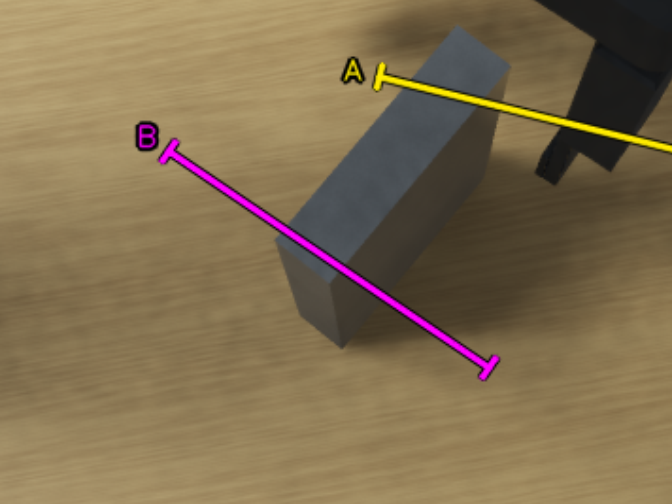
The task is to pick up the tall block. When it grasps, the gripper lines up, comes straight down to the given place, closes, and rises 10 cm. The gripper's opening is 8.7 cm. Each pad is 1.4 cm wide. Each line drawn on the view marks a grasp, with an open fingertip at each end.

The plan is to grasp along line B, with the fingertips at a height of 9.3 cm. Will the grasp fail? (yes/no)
yes
